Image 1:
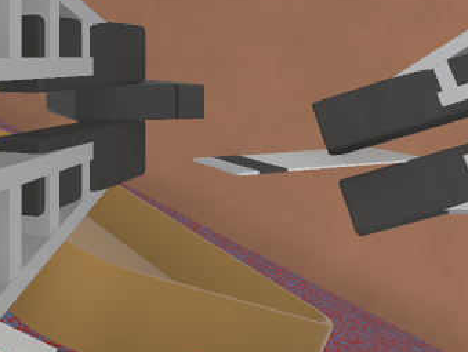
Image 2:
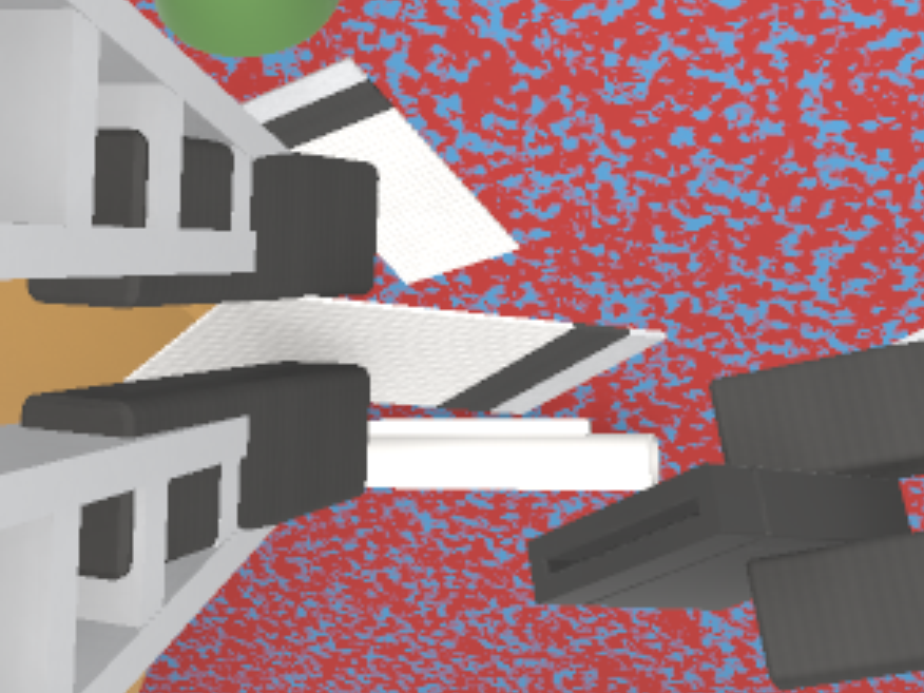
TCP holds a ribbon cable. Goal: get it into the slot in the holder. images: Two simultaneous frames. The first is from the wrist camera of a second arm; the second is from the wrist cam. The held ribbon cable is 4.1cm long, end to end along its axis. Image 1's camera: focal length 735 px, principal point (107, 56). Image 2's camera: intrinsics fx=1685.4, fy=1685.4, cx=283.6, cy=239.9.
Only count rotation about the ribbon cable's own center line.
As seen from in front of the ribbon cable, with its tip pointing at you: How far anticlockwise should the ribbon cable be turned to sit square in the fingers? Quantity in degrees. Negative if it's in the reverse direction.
+25
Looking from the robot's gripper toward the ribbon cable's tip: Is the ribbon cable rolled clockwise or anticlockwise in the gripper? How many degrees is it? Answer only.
25° anticlockwise
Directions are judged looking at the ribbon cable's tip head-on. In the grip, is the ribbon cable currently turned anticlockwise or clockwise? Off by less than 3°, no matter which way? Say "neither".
clockwise
